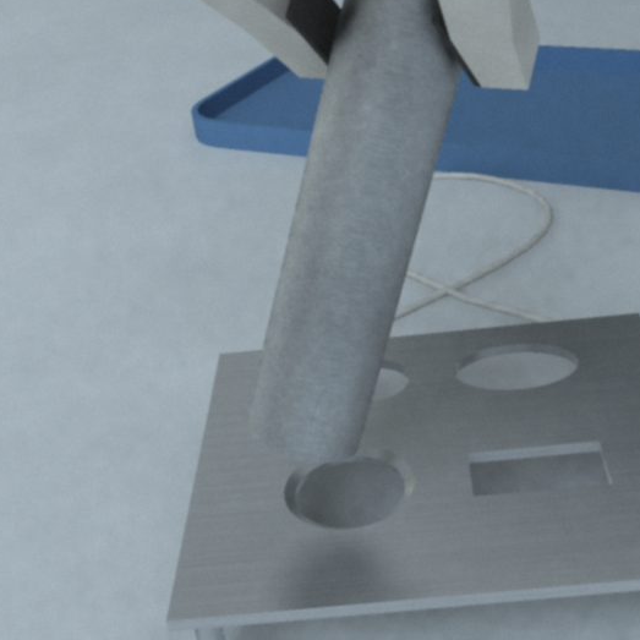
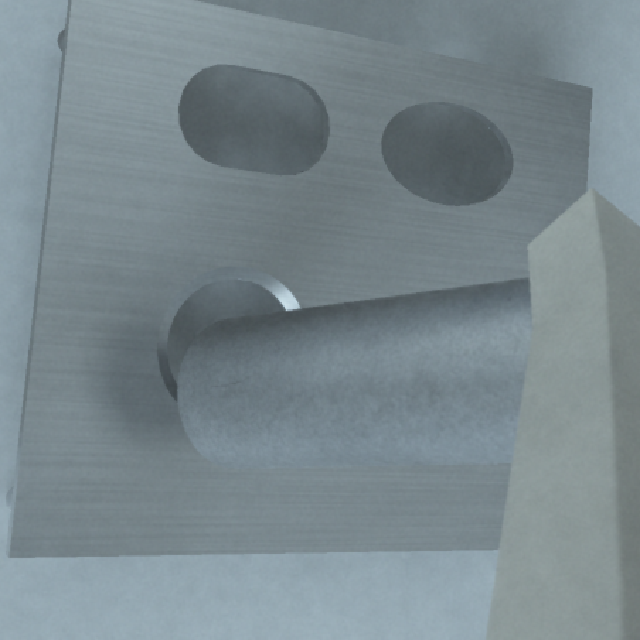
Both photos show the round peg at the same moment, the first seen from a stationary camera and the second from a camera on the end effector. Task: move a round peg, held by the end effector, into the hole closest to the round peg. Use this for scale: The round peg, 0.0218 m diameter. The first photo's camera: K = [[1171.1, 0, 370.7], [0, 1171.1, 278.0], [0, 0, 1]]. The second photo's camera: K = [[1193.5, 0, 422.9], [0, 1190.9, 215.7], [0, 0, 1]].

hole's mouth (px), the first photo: (349, 485)
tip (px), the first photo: (303, 431)
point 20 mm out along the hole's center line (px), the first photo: (336, 402)
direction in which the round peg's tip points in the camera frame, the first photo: [-0.24, 0.91, 0.34]
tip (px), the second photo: (236, 392)
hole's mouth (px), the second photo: (235, 346)
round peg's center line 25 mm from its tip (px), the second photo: (363, 382)
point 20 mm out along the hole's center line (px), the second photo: (284, 350)
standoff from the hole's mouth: 0.019 m
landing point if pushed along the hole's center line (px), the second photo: (194, 385)
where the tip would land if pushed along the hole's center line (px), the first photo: (316, 510)

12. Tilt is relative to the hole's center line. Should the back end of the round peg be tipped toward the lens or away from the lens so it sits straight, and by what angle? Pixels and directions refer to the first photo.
Toward the lens, 5°

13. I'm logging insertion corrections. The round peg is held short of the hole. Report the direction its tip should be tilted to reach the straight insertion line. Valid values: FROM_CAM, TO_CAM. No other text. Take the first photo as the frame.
FROM_CAM

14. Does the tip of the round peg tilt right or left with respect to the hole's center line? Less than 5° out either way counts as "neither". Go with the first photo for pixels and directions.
left

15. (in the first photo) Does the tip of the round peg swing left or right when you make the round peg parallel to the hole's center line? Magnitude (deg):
right, 21°

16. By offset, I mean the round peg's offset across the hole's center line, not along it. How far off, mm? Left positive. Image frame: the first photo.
7 mm

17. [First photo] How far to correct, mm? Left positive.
-7 mm

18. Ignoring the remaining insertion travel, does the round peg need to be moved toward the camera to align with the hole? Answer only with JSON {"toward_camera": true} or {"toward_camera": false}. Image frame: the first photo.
{"toward_camera": false}

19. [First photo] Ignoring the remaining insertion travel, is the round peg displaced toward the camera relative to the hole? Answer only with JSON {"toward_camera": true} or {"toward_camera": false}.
{"toward_camera": true}

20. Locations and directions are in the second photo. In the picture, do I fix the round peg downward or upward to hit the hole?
Fix it upward in the picture.

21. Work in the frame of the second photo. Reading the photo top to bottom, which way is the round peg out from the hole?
Toward the bottom
